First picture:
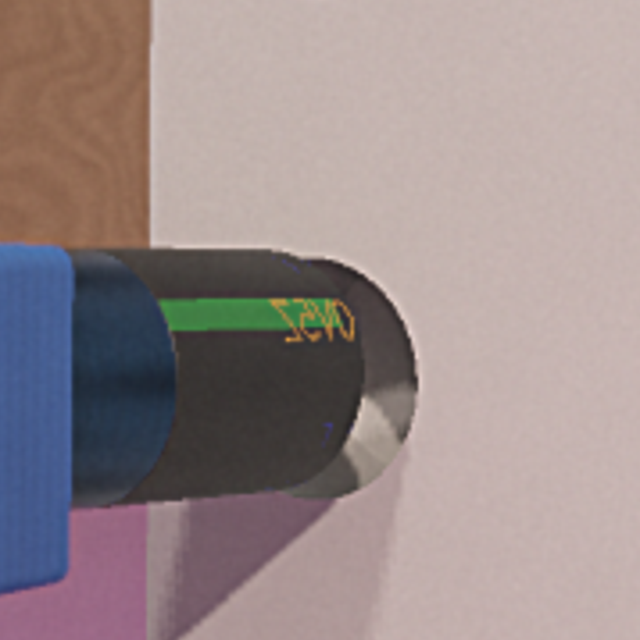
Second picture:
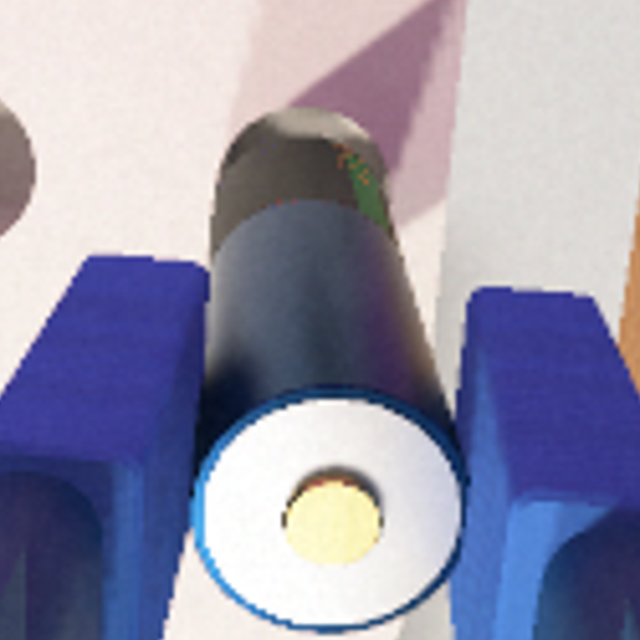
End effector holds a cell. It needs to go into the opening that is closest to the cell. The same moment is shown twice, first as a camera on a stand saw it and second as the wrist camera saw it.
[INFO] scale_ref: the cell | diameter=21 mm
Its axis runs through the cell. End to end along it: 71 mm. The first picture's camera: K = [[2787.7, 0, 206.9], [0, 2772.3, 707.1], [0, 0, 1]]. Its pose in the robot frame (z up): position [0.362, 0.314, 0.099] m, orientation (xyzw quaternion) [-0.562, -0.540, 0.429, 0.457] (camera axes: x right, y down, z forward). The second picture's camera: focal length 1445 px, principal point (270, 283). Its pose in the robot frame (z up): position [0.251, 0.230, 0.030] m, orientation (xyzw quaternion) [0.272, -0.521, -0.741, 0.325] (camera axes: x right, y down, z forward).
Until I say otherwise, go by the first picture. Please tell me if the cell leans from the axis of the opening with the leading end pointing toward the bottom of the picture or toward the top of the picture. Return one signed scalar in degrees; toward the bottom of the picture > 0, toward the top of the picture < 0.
+3
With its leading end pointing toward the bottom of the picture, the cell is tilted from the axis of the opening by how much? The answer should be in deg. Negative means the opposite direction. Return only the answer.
+3
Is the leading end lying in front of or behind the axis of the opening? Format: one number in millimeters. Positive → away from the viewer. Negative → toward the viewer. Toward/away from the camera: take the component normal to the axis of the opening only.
-0.3
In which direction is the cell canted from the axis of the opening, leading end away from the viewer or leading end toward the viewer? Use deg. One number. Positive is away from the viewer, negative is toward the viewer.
-4
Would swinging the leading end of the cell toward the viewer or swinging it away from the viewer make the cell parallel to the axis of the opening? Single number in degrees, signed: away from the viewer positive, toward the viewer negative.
+4
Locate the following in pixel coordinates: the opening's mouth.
(311, 379)
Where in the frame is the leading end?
(267, 371)
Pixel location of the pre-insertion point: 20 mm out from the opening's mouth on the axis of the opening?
(186, 397)
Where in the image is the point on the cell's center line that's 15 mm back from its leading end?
(159, 375)
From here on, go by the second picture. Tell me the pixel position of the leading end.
(299, 219)
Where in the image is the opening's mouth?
(303, 193)
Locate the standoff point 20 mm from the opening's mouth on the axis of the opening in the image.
(295, 238)
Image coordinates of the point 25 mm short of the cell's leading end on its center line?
(307, 295)
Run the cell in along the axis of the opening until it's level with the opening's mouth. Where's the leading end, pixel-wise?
(302, 203)
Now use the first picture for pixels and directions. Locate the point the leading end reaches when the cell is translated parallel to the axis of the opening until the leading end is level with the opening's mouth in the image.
(312, 365)
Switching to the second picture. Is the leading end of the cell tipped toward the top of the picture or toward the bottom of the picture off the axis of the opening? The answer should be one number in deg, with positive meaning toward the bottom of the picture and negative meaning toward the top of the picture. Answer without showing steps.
-3
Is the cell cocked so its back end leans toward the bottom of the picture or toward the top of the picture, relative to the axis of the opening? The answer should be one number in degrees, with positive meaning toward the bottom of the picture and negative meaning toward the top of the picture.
+3
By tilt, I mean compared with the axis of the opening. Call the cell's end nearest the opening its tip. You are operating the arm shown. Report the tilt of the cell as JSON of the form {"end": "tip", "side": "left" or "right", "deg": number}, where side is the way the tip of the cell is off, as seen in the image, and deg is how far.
{"end": "tip", "side": "left", "deg": 4}
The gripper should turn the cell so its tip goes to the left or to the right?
So the tip goes to the right.
